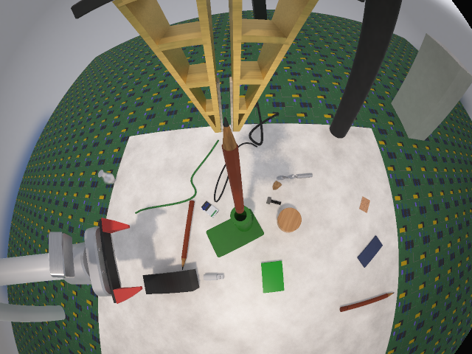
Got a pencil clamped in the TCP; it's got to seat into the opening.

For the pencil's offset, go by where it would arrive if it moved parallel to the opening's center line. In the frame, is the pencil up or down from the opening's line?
It's down from the line in the frame.

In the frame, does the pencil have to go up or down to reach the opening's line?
It has to go up in the frame.

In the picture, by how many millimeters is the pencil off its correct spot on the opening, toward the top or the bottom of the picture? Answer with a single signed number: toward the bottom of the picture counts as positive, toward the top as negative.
+2.8 mm

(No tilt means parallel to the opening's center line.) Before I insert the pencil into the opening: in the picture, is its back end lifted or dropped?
Lifted

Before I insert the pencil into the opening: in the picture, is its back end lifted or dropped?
Lifted

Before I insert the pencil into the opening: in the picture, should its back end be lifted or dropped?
Dropped

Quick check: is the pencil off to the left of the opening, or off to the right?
It's off to the right.

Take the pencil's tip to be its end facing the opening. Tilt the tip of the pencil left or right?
Right
